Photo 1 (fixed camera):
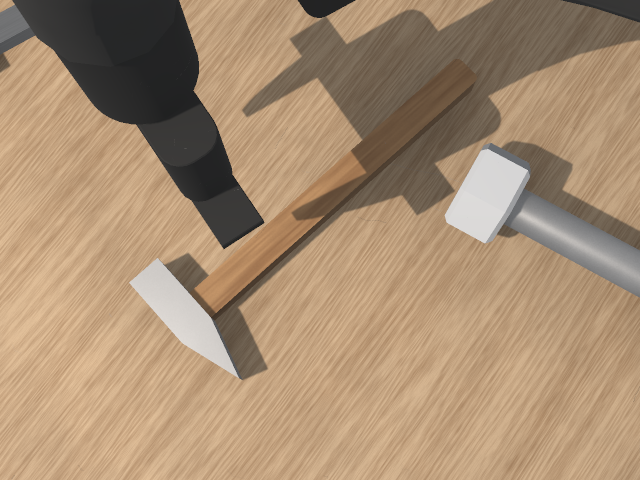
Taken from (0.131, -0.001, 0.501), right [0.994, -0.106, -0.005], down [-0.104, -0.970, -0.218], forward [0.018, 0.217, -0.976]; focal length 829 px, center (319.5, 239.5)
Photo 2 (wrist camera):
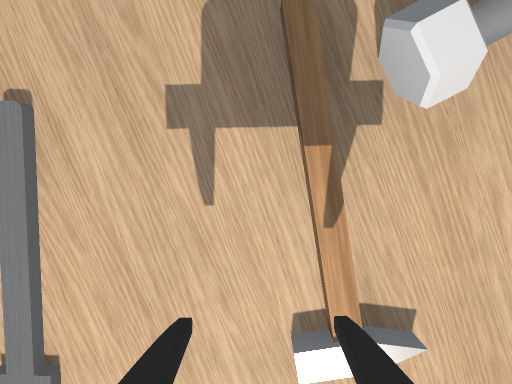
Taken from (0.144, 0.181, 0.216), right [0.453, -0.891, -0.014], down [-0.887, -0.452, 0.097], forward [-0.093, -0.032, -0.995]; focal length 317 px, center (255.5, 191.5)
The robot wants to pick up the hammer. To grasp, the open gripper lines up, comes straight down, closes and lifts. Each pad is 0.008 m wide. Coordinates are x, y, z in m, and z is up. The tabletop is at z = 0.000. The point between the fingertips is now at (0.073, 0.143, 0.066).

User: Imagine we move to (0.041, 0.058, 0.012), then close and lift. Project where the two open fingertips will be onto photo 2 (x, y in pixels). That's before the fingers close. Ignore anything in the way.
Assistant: (301, 378) and (404, 377)

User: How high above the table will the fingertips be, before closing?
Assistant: 0.012 m

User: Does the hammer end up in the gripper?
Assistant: No
